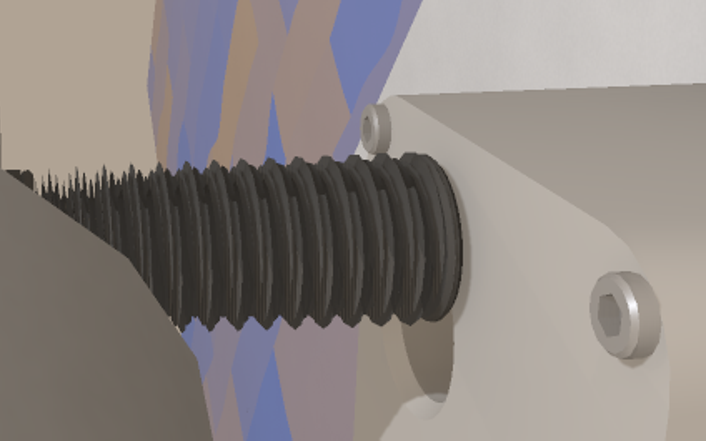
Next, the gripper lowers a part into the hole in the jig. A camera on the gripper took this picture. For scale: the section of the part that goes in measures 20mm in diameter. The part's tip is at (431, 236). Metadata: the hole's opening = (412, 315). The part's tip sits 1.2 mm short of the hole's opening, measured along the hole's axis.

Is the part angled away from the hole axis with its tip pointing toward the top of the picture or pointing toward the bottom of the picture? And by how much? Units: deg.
0°
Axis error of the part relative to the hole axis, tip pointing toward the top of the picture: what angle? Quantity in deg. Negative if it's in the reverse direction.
0
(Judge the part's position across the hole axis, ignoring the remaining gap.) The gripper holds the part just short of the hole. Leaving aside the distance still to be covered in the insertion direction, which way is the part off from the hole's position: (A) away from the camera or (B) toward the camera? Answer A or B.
B
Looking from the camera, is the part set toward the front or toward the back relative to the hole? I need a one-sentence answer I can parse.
It is set toward the front.
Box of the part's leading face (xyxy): [403, 158, 462, 316]
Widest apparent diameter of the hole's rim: 173 px
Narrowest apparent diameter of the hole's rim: 60 px
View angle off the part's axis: 70°
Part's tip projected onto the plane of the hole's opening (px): (441, 236)
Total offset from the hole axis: 15 mm
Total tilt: 1°
